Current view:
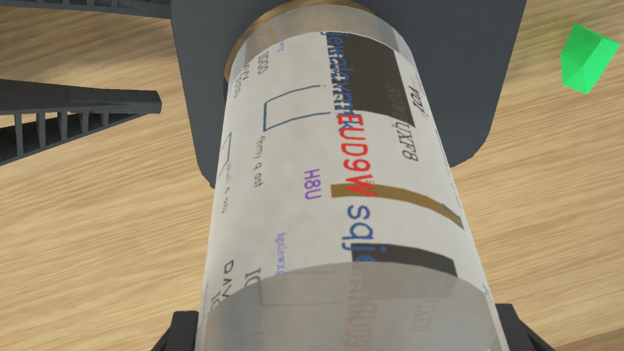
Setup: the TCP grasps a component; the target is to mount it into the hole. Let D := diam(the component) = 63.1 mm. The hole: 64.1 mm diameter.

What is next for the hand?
Swing the component's rear end 10 degrees right and 3 degrees towards the camera, pivoting on its leading end. Shift the component 2.4 mm left and 2.0 mm away from the camera. Then guide it straight in.

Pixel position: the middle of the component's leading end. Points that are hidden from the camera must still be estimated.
(322, 89)

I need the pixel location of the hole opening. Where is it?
(314, 86)

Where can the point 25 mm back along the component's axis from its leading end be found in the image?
(327, 137)

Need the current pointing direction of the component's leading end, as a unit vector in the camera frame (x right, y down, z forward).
[-0.04, -0.72, 0.69]

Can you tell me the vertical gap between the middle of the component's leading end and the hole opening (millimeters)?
6.7

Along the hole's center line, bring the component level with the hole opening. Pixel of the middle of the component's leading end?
(319, 79)
